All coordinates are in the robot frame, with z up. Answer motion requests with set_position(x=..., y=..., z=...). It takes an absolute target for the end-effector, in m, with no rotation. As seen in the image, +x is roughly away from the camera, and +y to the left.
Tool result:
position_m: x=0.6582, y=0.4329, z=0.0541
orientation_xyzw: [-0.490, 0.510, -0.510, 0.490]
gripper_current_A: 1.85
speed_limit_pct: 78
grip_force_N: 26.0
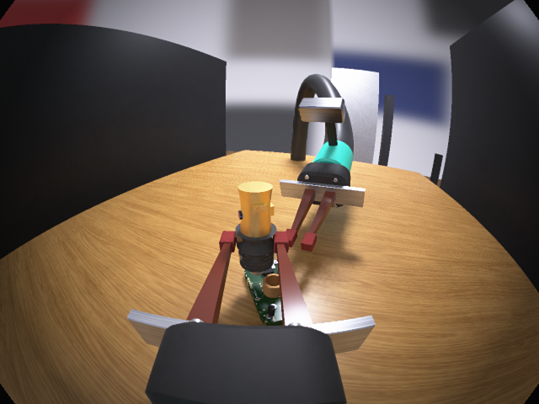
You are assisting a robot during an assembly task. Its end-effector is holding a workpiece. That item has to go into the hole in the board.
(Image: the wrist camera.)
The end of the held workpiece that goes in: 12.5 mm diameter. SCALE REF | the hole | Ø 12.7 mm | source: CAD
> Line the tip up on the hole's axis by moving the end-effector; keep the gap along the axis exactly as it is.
set_position(x=0.6487, y=0.4199, z=0.0541)
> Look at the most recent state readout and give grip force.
26.0 N
